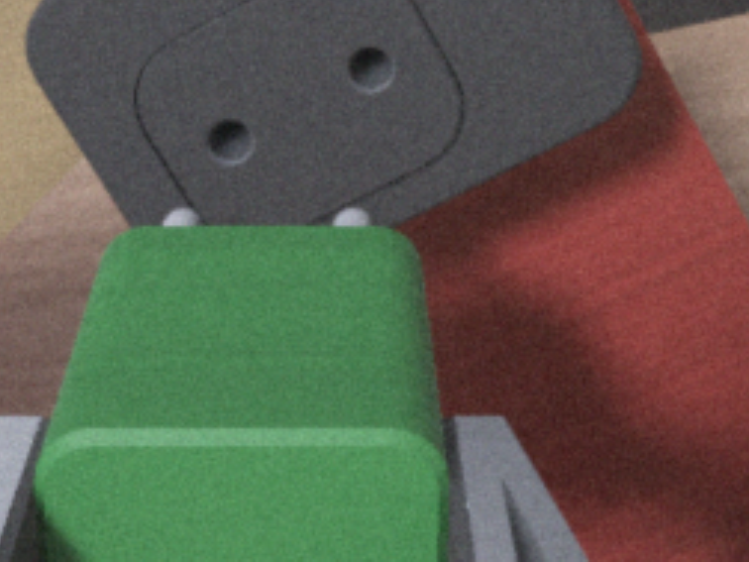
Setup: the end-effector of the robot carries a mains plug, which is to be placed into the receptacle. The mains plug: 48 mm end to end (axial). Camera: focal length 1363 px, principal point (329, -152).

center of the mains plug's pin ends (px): (268, 224)
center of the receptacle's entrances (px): (299, 105)
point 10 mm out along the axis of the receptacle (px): (297, 143)
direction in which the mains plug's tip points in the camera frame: [0.00, -0.23, 0.97]
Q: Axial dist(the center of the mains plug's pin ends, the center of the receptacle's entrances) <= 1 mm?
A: no
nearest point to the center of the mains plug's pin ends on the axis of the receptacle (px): (297, 143)
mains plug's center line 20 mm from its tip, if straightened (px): (259, 325)
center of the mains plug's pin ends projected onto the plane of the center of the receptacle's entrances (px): (272, 182)
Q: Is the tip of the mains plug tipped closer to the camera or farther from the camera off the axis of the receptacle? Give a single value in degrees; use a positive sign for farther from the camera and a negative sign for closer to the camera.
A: 0
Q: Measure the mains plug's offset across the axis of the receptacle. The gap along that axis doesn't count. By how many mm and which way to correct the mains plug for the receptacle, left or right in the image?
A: 3 mm right
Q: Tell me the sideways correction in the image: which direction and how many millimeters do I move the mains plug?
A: Right, 3 mm
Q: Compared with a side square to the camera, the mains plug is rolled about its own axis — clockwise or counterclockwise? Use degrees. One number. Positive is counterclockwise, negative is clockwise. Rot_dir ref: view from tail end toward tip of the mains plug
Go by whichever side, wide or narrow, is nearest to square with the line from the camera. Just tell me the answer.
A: 5
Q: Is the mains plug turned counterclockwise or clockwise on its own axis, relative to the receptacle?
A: clockwise
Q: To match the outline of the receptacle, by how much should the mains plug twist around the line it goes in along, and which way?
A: Anticlockwise, 29°.
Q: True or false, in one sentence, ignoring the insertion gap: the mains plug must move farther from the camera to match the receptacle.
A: False, it must not move farther from the camera.
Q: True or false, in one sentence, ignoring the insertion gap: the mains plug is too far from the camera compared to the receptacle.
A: True, it is too far from the camera.
